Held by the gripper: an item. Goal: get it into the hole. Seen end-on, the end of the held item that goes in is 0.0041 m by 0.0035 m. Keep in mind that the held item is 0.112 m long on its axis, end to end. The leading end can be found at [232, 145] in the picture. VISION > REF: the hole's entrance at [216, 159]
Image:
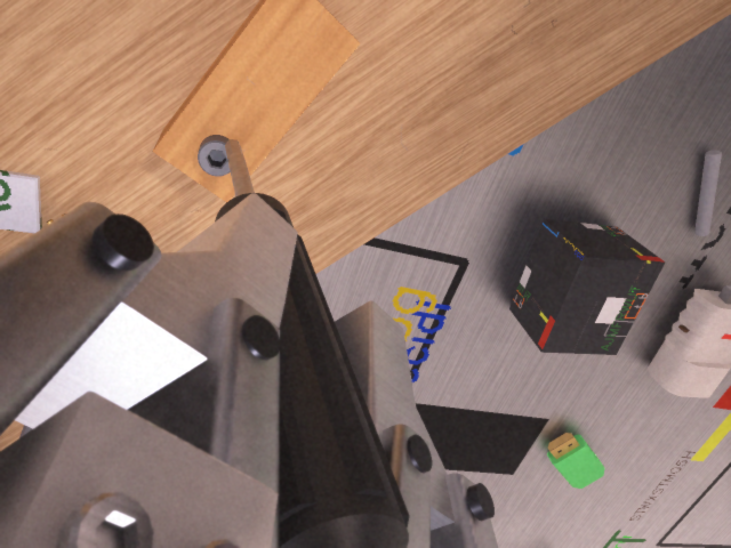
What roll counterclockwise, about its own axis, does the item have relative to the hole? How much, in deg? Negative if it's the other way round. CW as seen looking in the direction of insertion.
3
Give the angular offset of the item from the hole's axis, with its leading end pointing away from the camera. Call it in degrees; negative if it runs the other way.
-2
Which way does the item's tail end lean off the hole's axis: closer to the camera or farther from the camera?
Farther
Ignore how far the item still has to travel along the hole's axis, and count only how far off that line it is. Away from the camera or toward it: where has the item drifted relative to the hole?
Toward it
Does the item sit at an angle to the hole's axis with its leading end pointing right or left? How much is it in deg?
7° left
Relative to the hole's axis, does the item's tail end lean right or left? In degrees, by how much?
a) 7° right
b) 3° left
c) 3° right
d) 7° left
a
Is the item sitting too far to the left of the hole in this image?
No
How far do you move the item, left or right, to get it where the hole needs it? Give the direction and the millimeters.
3.6 mm left
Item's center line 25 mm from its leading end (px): [243, 187]
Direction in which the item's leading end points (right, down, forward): [-0.29, -0.55, 0.78]
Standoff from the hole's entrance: 4.2 mm
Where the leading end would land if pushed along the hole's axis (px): [233, 141]
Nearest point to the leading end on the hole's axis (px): [216, 164]
